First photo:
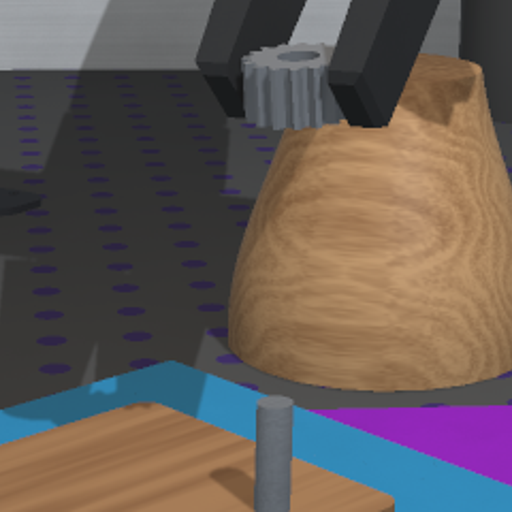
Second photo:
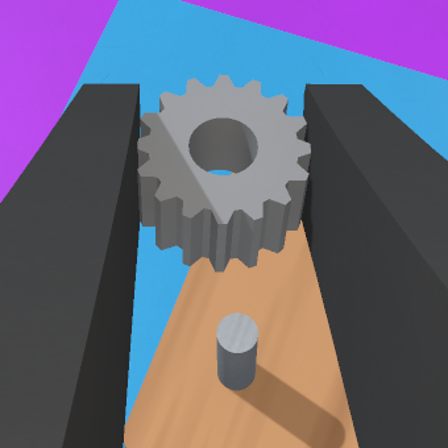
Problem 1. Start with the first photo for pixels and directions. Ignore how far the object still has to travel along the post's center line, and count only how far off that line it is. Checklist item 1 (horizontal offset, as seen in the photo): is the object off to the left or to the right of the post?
Right
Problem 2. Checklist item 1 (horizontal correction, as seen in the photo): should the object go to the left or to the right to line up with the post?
Left
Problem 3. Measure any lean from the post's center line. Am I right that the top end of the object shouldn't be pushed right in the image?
No
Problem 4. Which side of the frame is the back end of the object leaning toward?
Left
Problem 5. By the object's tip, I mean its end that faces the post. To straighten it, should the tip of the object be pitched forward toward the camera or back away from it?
The tip should be pitched forward toward the camera.
